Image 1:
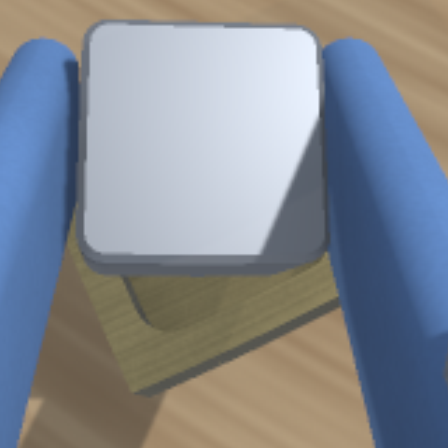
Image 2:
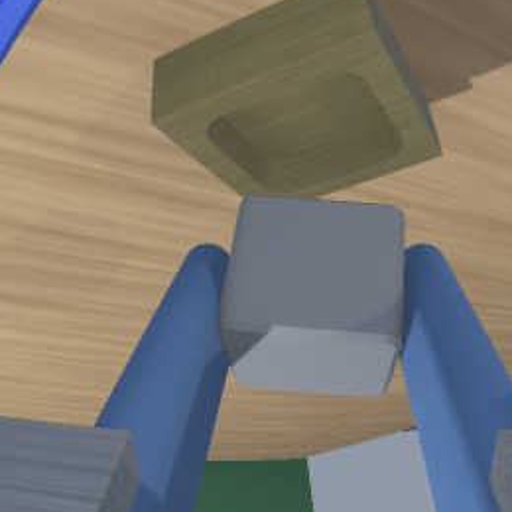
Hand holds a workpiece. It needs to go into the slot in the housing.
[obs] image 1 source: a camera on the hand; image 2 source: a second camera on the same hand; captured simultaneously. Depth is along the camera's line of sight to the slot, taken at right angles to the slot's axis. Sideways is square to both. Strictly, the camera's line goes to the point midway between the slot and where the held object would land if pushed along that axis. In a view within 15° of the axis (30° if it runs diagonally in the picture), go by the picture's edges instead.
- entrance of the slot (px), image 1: (203, 208)
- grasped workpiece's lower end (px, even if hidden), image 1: (186, 176)
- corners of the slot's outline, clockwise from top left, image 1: (72, 163), (250, 80), (344, 250), (151, 343)
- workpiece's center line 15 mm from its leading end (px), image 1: (197, 154)
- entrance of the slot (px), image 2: (309, 139)
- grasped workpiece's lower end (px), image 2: (322, 241)
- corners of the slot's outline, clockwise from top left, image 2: (194, 127), (354, 62), (410, 151), (275, 198)
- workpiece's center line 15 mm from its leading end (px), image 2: (314, 315)
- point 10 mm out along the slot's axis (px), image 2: (315, 181)
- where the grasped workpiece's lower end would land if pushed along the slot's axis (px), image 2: (307, 135)
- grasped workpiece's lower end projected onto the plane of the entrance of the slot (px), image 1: (205, 217)
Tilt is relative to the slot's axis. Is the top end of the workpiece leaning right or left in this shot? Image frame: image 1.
Right.
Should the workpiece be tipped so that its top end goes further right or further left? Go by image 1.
left
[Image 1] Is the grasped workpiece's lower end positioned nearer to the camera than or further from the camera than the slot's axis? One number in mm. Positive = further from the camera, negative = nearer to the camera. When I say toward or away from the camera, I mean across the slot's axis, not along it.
-2
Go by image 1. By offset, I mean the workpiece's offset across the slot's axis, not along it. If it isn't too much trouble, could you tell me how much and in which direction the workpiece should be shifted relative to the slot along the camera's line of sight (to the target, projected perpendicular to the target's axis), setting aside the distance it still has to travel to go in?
2 mm away from the camera
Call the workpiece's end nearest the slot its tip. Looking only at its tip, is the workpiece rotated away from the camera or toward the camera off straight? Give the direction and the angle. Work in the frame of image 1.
Away from the camera, 11°
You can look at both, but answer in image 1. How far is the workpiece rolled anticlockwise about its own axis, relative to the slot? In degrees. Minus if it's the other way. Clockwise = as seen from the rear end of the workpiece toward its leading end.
-25
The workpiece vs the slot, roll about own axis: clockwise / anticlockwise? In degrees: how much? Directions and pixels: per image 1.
clockwise, 25 degrees
